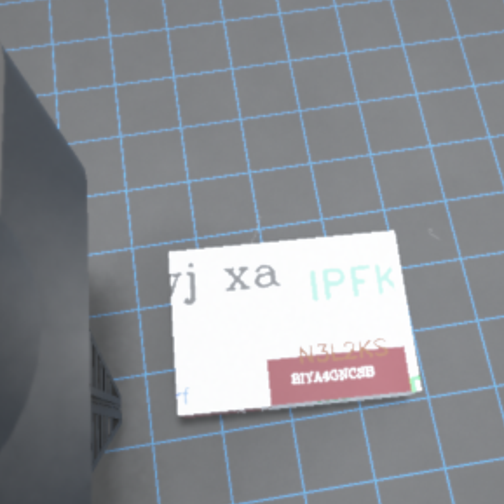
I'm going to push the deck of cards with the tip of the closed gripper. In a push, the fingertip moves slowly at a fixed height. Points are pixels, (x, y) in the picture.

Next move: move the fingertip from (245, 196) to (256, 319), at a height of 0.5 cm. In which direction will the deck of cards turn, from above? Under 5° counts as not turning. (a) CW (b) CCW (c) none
b

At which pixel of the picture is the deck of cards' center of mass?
(290, 324)

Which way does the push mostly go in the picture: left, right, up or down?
down
